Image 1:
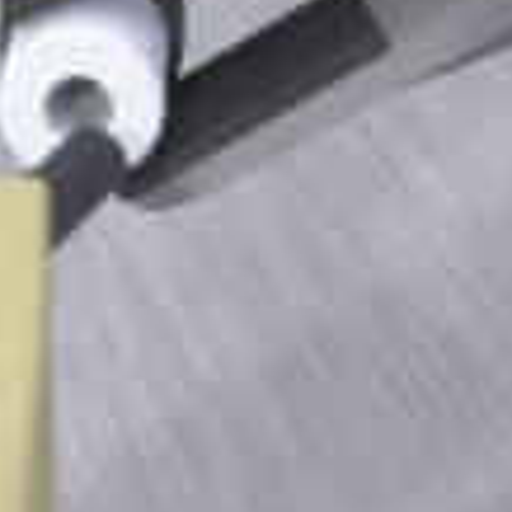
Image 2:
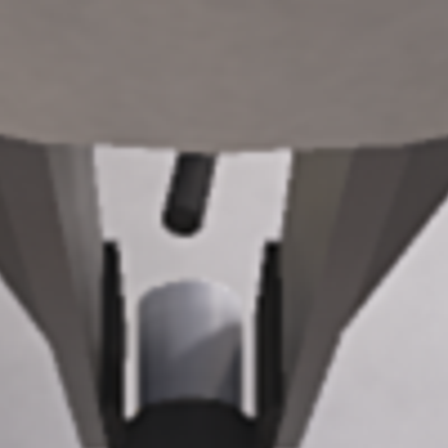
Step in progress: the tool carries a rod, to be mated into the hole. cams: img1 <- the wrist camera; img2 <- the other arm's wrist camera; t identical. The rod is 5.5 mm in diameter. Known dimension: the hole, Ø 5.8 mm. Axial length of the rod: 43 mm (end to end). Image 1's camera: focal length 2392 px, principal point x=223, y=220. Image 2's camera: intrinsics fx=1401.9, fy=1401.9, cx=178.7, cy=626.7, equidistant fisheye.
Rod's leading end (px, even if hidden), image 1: x=96, y=158
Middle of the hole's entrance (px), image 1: x=78, y=109
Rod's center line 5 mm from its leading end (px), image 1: x=72, y=181
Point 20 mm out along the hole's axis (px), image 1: x=61, y=203
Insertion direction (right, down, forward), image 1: [0.01, -0.38, 0.92]
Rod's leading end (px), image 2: x=181, y=224
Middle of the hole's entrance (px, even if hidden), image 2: x=189, y=304
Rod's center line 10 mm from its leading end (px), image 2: x=192, y=175
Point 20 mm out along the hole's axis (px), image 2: x=189, y=173
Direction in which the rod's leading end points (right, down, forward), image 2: [-0.15, 0.85, -0.51]
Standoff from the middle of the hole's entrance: 10.8 mm
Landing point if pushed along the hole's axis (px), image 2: x=181, y=297
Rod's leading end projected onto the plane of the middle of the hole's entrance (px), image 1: x=103, y=109

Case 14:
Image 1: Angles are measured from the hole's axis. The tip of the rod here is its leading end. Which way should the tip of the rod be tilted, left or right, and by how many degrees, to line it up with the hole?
Left, 17 degrees

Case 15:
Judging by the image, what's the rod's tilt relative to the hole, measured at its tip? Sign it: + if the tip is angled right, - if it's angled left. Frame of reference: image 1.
17°

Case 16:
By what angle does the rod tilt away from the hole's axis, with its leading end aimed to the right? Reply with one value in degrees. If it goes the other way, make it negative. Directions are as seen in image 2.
-9

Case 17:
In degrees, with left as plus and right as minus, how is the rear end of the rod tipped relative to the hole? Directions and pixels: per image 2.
-9°

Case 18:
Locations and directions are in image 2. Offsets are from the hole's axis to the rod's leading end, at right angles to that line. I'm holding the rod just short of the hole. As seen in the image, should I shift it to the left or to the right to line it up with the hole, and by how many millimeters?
To the right, 1.0 mm

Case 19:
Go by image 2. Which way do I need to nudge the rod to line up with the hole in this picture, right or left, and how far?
Right, 1.0 mm
